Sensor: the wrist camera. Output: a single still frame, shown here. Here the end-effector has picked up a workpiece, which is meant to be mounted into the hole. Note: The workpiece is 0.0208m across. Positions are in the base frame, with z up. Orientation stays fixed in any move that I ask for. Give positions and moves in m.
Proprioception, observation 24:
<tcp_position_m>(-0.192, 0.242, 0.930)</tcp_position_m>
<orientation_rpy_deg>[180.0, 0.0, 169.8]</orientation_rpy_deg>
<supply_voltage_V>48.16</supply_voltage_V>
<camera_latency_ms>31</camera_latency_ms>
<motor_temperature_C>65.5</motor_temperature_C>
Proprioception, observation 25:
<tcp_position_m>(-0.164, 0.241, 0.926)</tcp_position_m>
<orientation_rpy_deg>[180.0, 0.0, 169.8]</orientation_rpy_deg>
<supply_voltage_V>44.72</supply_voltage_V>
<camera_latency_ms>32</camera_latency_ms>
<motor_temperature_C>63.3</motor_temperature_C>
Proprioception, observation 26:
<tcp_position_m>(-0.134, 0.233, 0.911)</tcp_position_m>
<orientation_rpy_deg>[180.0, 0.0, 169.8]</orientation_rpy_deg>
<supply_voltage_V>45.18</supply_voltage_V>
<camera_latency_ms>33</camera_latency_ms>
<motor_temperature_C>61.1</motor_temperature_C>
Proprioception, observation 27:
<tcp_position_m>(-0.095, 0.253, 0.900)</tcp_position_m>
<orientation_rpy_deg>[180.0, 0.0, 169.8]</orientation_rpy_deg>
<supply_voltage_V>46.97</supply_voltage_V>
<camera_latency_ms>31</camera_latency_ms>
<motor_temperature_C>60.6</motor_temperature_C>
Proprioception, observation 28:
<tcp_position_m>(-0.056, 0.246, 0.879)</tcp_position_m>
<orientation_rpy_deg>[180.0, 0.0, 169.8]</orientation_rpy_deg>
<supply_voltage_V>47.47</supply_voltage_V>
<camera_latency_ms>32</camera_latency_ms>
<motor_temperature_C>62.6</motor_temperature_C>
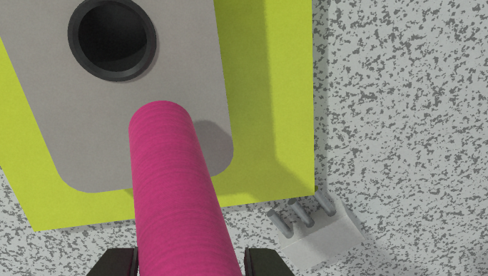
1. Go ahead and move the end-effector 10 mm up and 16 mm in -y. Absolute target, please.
(-0.056, 0.230, 0.889)
